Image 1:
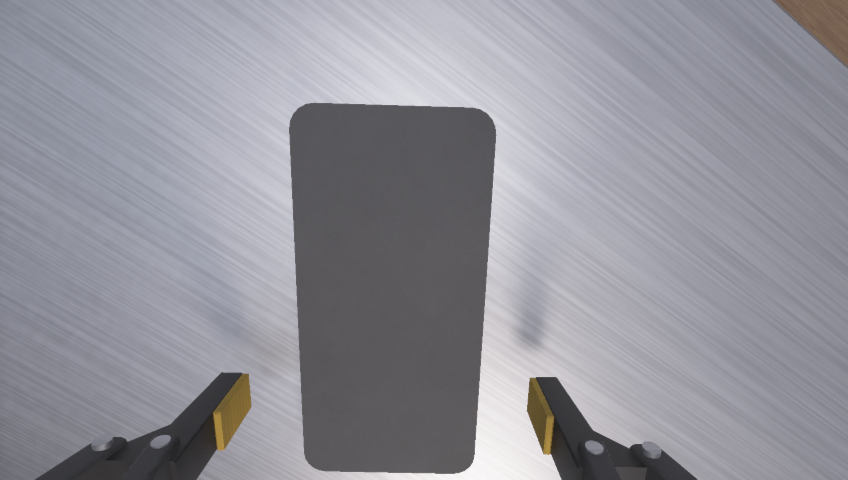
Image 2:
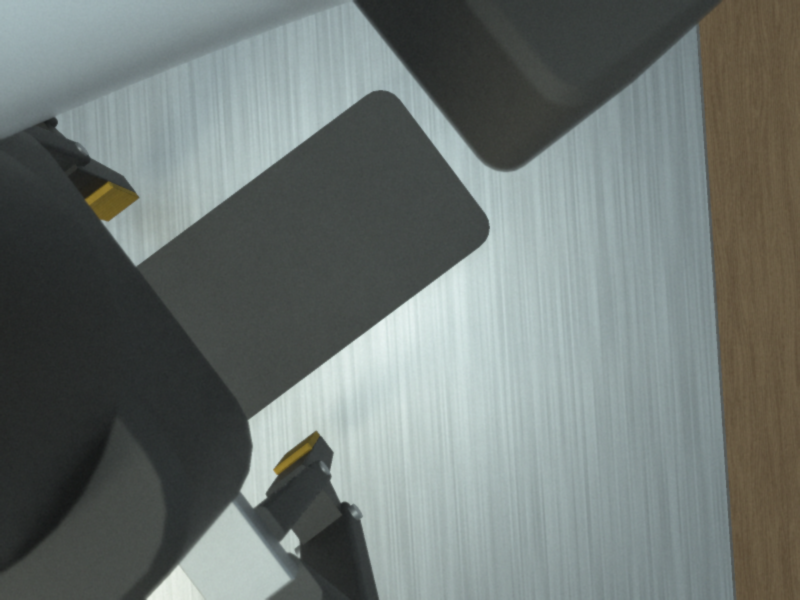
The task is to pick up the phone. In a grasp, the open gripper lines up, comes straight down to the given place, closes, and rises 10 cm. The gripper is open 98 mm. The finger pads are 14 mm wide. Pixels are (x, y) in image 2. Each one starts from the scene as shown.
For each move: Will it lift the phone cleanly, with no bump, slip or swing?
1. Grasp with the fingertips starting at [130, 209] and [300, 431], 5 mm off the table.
Yes
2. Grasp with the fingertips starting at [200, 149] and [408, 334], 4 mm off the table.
Yes
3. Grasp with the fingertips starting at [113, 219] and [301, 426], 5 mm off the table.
Yes
